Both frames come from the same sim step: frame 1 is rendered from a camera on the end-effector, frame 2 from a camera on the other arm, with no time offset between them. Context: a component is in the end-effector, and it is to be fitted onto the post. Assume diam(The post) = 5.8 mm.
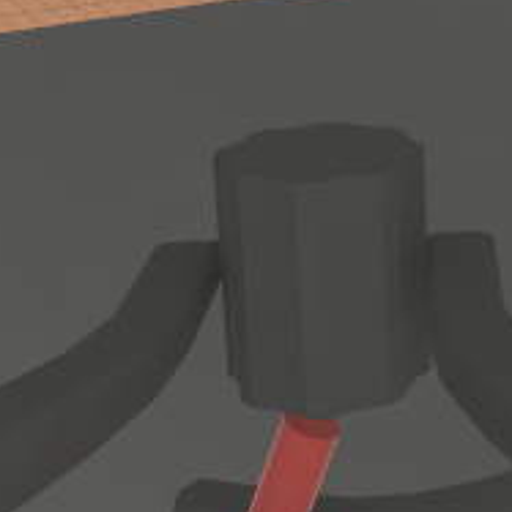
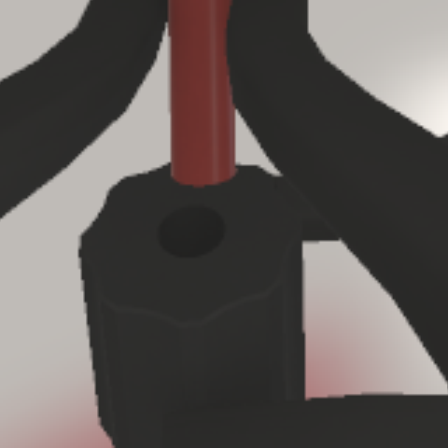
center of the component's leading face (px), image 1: (330, 369)
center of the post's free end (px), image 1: (312, 422)
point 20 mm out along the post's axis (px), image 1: (378, 241)
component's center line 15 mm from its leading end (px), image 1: (323, 226)
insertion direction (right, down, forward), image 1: [-0.34, 0.93, 0.15]
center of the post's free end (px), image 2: (203, 172)
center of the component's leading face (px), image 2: (191, 231)
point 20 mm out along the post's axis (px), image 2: (207, 387)
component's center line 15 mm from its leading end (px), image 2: (199, 348)
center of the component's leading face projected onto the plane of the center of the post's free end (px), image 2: (190, 172)
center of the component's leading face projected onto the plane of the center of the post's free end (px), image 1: (313, 416)
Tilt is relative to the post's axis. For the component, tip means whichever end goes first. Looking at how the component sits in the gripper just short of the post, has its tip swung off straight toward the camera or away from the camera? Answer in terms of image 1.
Its tip has swung 3° away from the camera.
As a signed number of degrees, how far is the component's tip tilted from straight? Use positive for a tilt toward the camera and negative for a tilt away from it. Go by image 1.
-3°
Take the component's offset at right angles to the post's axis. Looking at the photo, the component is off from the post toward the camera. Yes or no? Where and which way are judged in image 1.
No
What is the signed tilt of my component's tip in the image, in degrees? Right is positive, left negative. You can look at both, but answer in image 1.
21°
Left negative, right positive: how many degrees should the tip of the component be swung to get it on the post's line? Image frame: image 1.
-21°
